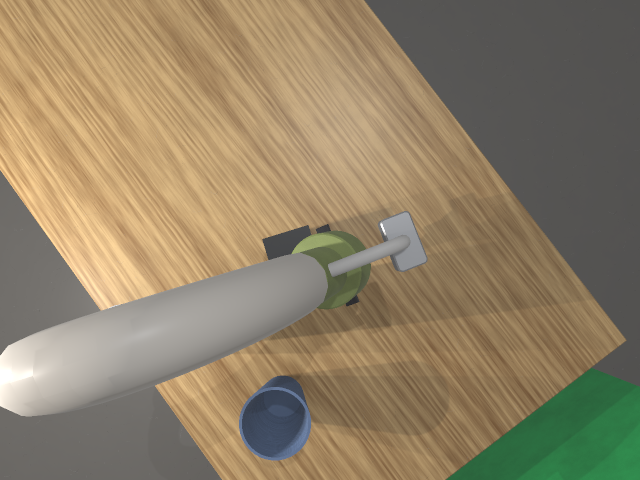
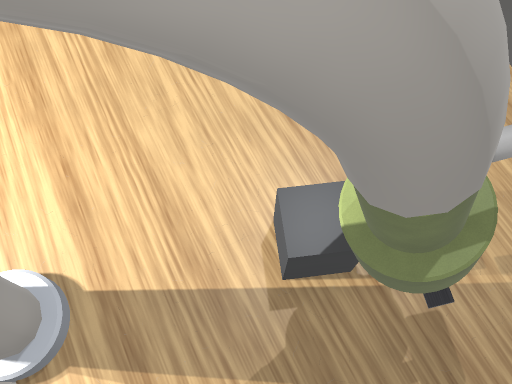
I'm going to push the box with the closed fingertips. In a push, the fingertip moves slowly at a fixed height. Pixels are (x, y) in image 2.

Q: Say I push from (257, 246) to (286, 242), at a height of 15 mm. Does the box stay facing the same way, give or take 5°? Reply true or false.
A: true

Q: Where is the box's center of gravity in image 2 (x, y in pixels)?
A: (316, 232)
